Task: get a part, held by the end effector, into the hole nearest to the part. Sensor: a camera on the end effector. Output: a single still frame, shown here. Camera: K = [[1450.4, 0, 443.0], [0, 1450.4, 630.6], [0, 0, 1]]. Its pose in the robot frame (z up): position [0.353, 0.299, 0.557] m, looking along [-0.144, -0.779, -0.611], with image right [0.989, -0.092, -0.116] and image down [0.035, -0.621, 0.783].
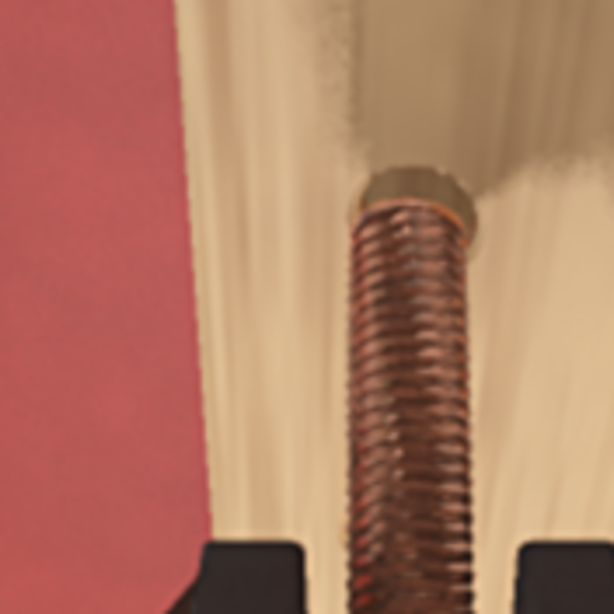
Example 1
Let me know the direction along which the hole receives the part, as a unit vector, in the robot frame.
[0.00, 0.00, -1.00]
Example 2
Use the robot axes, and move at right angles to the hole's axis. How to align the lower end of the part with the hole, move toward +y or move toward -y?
-y
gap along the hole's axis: 4.7 mm
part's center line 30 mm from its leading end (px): x=410, y=559
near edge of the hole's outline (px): x=427, y=173
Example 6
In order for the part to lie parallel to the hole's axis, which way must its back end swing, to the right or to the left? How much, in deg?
left, 10 degrees
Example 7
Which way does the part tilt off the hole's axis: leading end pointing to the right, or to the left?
left
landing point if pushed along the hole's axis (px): x=414, y=198
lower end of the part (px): x=407, y=233
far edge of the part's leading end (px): x=397, y=267
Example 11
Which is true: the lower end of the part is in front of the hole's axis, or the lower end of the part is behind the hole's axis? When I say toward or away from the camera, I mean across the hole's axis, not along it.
in front
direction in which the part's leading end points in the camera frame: [-0.02, -0.92, 0.38]
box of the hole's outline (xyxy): [356, 171, 477, 273]
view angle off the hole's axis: 37 degrees
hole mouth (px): x=416, y=224
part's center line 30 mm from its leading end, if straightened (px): x=351, y=494
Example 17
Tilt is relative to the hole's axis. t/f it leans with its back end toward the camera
false
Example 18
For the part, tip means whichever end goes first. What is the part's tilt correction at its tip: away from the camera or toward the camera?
The tip needs 14° away from the camera.
